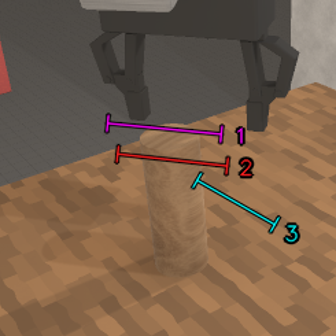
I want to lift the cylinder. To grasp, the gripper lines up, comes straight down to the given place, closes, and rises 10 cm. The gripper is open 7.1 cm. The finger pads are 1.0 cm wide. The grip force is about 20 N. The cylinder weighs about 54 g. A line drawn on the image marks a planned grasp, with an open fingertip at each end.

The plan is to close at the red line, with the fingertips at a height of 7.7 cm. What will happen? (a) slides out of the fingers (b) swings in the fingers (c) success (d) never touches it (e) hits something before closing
c
